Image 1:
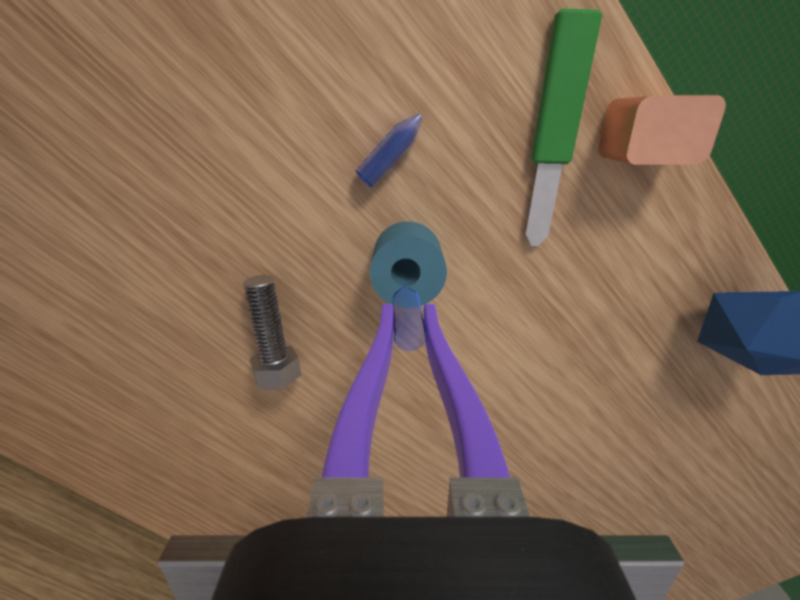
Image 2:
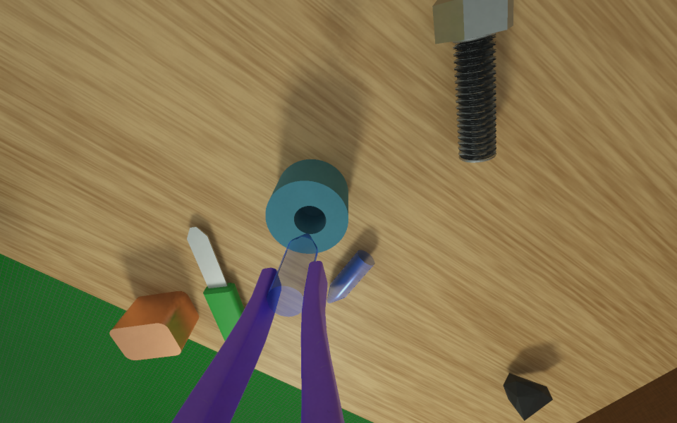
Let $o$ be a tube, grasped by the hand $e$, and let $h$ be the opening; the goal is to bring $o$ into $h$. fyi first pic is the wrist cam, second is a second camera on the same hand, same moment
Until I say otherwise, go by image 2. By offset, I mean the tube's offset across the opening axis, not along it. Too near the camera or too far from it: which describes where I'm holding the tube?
Too near the camera.
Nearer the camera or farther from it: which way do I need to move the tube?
Farther from it.
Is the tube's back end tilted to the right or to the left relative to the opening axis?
left
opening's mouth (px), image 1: (405, 272)
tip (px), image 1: (404, 289)
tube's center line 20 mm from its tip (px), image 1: (406, 306)
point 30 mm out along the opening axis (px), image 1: (406, 293)
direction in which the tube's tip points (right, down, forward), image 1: [-0.04, -0.47, 0.88]
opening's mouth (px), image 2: (310, 220)
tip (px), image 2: (307, 236)
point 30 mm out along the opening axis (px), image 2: (303, 251)
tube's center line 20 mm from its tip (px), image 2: (299, 258)
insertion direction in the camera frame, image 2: [0.03, -0.46, 0.89]
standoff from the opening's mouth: 20.2 mm
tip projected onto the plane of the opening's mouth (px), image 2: (311, 217)
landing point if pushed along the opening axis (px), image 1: (404, 275)
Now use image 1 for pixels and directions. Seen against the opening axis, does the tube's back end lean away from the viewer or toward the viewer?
away
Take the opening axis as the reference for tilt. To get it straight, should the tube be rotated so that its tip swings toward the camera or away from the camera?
Away from the camera
